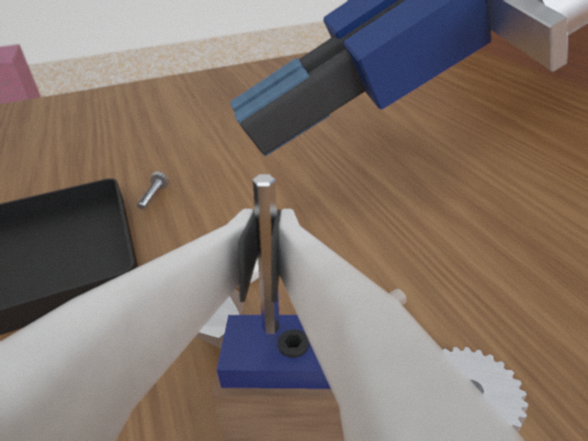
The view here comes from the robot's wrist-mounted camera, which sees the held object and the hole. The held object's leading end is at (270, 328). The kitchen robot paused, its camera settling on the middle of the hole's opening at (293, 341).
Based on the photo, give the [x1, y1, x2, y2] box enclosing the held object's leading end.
[263, 323, 278, 333]

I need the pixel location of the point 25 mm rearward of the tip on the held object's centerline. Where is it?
(268, 281)

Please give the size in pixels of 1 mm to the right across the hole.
2.5

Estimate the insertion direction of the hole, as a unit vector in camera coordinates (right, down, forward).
[0.05, 0.80, 0.60]

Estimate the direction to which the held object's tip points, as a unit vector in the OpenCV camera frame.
[0.00, 0.81, 0.59]

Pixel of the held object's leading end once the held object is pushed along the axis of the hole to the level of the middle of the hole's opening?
(272, 340)

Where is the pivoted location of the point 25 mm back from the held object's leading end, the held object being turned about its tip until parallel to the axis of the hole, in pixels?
(265, 282)

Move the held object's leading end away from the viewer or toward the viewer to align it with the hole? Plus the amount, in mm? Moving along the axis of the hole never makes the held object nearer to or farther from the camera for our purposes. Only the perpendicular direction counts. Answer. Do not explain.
1.3 mm toward

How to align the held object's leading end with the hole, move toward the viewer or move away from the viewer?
toward

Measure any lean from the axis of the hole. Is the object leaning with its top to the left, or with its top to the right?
Top to the right

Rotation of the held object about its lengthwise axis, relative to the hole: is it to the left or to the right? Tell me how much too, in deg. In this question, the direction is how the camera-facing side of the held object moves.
2° right

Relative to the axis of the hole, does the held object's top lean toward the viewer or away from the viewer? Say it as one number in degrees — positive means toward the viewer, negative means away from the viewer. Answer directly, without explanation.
-1
